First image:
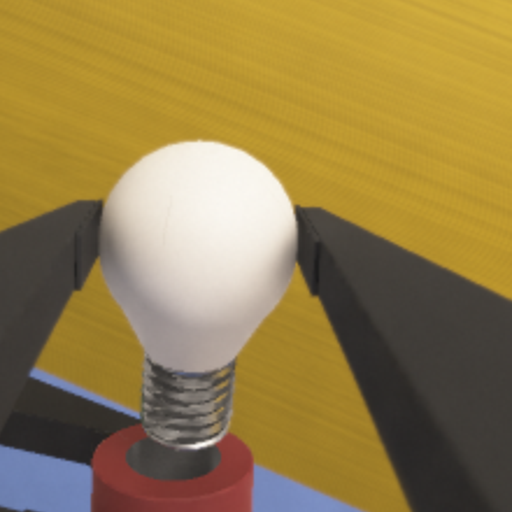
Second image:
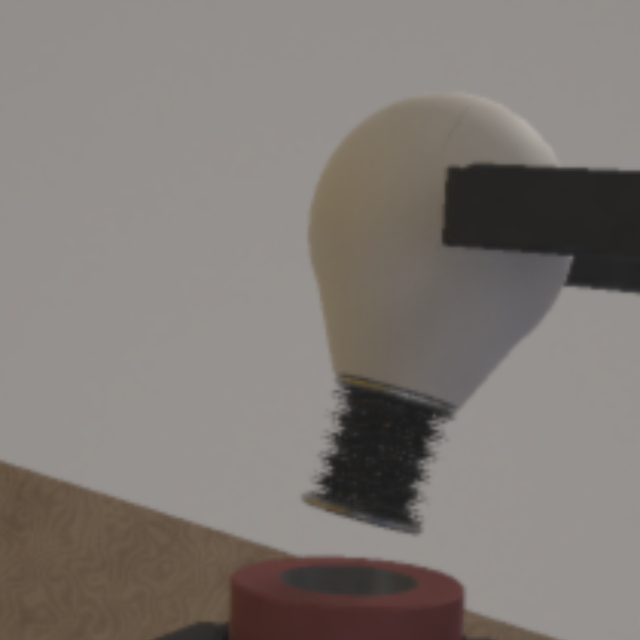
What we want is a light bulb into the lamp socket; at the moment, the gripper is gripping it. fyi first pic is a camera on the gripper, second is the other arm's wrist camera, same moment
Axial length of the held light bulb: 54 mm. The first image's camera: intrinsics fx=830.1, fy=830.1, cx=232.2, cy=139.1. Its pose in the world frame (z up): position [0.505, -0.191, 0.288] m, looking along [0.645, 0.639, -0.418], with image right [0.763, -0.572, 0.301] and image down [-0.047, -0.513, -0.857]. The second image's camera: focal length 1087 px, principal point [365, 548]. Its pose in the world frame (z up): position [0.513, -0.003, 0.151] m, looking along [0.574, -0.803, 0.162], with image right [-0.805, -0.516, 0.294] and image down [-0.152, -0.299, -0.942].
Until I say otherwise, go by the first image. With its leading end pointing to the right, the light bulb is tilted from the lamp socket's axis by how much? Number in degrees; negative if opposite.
-1.8

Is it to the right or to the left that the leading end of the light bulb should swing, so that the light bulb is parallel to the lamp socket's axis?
right

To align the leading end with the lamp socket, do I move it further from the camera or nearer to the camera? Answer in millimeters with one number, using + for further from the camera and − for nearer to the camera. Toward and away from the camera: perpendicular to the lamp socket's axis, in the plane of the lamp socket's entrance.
1.8

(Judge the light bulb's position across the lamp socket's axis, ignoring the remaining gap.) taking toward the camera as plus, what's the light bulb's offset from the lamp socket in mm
+1.8 mm

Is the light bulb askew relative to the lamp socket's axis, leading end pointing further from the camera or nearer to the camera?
further

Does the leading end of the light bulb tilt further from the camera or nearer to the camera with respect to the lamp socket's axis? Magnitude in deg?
further, 13.8°
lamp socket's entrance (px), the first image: [173, 455]
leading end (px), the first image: [185, 421]
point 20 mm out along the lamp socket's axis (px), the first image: [176, 353]
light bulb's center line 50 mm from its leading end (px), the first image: [203, 171]
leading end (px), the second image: [360, 518]
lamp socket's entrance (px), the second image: [348, 579]
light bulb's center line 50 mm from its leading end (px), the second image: [468, 136]
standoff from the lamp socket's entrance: 7.7 mm
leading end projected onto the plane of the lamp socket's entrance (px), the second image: [357, 575]
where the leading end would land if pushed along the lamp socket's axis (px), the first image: [184, 460]
